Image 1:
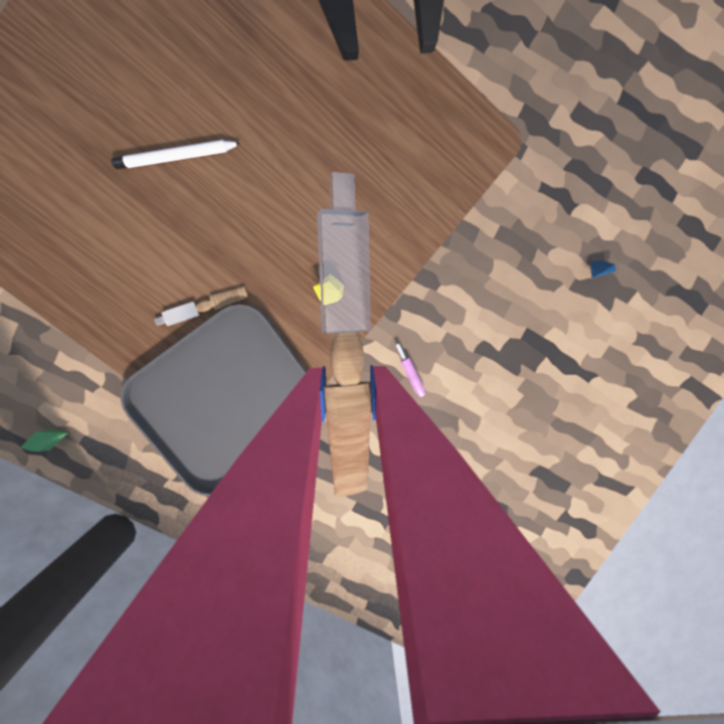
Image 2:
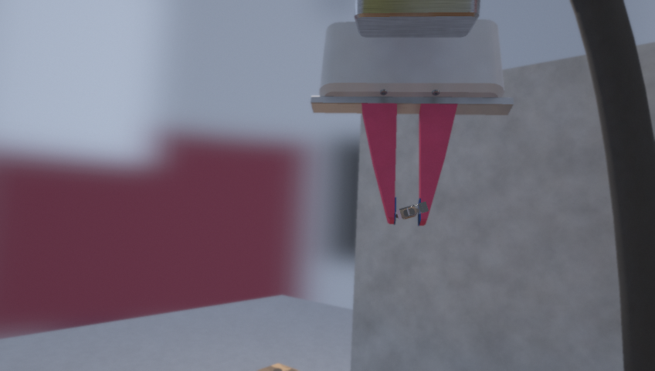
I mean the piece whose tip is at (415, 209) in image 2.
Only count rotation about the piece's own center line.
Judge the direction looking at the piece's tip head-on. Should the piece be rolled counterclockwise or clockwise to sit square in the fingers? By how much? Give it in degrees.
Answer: clockwise, 18.6°

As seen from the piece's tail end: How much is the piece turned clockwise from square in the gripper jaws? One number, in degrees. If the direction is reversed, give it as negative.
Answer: 18.6

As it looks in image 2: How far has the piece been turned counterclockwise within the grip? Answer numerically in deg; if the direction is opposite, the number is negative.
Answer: 18.6
